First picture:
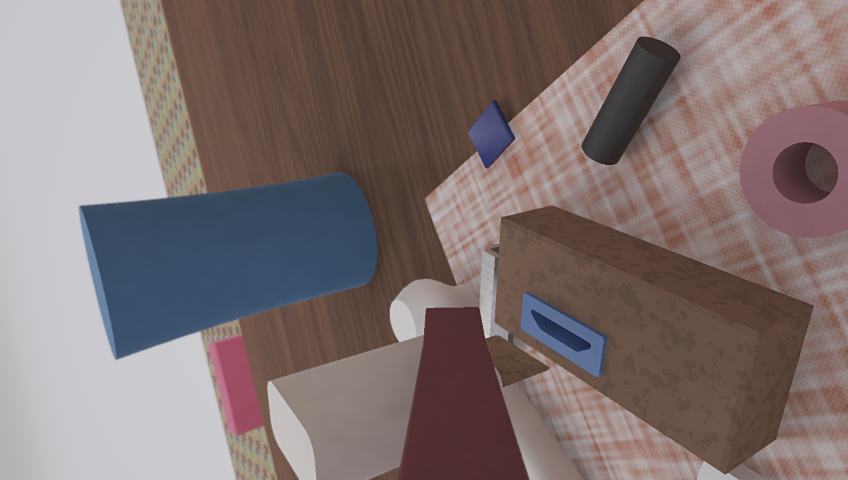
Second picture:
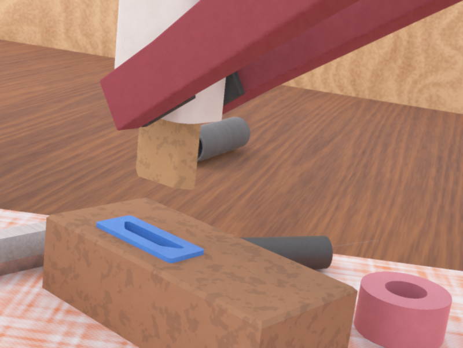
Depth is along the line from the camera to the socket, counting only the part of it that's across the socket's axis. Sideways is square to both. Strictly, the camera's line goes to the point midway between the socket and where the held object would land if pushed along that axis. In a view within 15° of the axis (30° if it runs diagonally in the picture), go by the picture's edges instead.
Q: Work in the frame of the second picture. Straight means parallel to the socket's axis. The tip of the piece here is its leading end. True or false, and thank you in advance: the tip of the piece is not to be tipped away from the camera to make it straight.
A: False
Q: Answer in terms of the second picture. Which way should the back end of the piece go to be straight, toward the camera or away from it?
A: Toward the camera, by 2°.
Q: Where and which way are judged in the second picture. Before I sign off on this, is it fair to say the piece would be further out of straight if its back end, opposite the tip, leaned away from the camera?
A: Yes
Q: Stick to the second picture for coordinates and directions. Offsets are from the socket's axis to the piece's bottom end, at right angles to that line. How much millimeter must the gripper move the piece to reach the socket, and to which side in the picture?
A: 1.7 mm to the left
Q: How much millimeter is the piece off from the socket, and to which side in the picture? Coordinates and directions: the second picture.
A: 1.7 mm to the right
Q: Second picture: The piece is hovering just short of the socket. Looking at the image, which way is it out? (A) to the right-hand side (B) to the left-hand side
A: A
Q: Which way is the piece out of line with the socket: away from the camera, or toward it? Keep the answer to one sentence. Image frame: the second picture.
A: It is out of line toward the camera.
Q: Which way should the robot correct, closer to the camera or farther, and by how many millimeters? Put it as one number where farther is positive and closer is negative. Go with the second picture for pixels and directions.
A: +2.5 mm
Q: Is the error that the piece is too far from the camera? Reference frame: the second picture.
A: No
